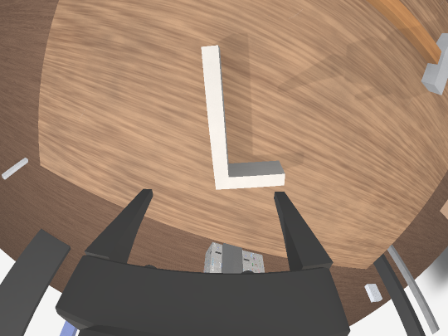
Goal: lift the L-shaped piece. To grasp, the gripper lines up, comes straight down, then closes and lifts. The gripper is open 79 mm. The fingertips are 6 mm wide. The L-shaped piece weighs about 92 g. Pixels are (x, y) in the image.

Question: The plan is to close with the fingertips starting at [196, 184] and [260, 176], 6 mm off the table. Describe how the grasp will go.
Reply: A finger hits the L-shaped piece on the way in.
